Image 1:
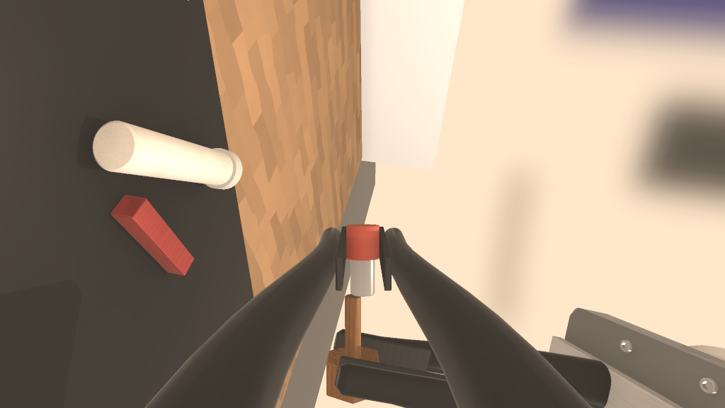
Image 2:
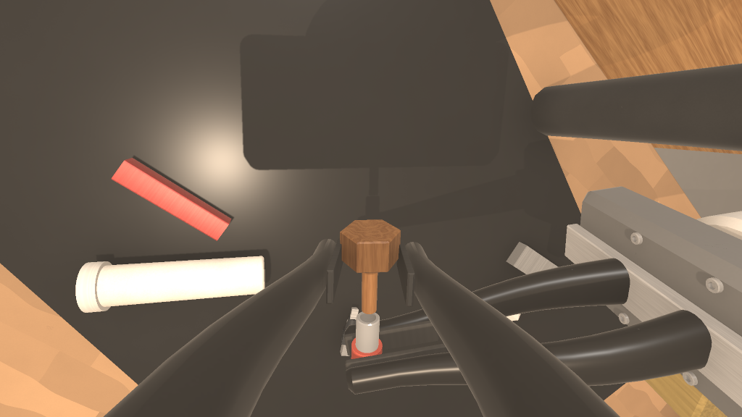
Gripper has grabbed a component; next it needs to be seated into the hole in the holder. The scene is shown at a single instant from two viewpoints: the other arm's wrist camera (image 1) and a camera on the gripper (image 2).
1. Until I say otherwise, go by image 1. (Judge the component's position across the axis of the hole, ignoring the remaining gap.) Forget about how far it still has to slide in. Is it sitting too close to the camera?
Yes
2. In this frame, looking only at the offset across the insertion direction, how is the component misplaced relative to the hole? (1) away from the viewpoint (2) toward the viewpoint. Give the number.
2
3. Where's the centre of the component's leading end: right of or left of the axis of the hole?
left
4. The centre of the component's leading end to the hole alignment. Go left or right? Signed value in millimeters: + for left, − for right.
-3.4
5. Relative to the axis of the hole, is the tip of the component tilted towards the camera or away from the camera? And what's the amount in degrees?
towards, 1°
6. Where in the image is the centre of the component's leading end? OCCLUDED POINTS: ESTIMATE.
[352, 295]
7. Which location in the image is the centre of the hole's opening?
[362, 293]
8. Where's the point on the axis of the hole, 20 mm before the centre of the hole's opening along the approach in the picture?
[362, 350]
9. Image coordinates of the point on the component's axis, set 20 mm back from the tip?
[353, 352]
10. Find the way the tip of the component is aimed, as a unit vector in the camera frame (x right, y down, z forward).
[0.00, -1.00, -0.03]
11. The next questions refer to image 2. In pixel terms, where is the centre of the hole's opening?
[368, 317]
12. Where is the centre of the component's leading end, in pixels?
[369, 309]
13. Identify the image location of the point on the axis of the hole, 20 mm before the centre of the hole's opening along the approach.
[370, 269]
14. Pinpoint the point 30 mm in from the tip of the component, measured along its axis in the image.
[370, 236]
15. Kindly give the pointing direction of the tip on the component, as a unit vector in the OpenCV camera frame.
[-0.02, 0.93, 0.38]
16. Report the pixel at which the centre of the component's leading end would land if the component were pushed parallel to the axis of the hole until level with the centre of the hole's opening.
[369, 311]
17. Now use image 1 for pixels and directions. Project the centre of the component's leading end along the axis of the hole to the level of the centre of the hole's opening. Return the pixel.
[352, 294]
